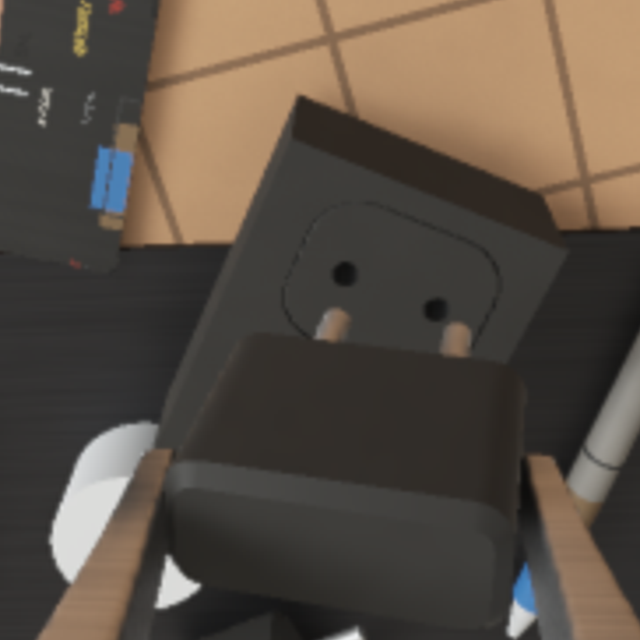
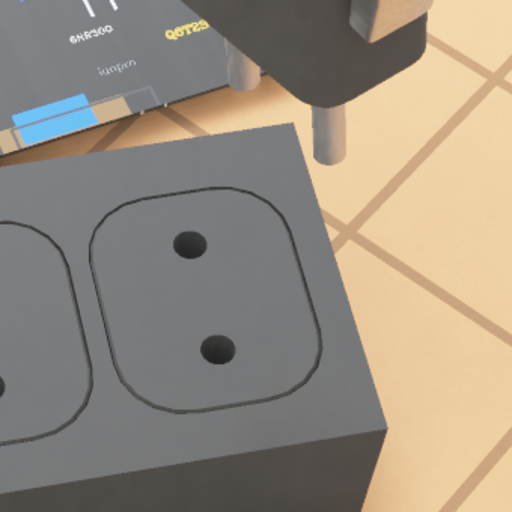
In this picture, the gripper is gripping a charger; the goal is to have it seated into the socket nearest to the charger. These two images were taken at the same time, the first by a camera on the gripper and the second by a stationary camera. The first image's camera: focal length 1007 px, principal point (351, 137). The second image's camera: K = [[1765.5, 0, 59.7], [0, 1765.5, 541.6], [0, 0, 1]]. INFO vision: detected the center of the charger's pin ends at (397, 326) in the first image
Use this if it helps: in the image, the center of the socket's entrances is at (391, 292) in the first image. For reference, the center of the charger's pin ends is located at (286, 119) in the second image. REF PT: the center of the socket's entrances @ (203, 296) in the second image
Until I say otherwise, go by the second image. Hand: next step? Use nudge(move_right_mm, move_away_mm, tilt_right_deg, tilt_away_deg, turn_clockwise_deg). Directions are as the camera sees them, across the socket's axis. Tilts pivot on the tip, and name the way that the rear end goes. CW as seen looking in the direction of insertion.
nudge(-7.9, -8.3, 10, -7, 23)
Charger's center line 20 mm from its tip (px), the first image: (374, 404)
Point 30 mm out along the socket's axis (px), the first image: (398, 381)
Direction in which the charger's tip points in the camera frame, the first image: [0.20, -0.37, 0.91]
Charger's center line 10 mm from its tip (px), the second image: (283, 61)
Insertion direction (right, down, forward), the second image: [0.00, 0.44, 0.90]
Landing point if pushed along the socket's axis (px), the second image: (262, 258)
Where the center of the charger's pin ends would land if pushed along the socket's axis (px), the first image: (389, 237)

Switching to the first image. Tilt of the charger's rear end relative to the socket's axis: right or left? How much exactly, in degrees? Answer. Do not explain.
12° left

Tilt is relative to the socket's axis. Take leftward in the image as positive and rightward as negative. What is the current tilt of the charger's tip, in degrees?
-12°
